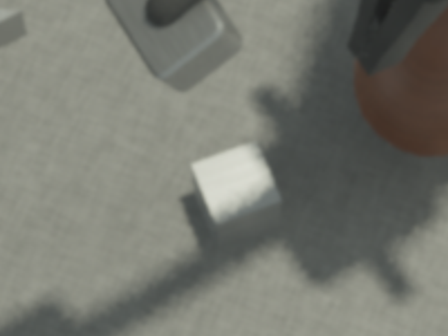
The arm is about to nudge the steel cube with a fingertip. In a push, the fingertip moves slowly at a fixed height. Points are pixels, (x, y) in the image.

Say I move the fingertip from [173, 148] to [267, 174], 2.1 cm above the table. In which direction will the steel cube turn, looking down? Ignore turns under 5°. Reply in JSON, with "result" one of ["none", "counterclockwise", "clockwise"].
{"result": "clockwise"}
